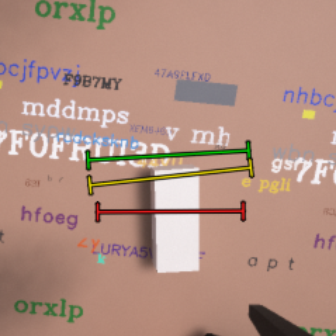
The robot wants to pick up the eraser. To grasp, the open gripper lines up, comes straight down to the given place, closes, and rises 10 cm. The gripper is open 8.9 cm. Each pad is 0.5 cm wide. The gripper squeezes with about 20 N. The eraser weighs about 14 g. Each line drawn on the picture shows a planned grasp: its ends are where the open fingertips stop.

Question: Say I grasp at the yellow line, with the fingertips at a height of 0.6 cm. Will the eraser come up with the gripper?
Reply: Yes.
